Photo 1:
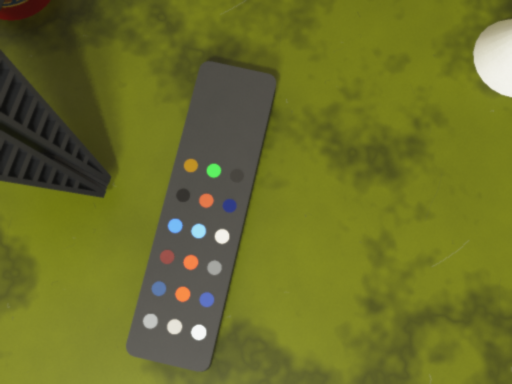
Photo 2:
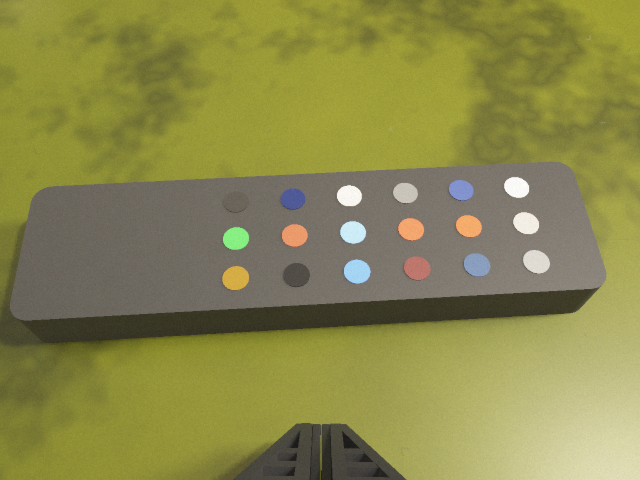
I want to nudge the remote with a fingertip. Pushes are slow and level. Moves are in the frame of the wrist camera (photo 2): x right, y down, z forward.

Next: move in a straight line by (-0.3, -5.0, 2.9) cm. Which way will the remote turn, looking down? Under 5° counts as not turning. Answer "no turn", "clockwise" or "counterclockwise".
no turn
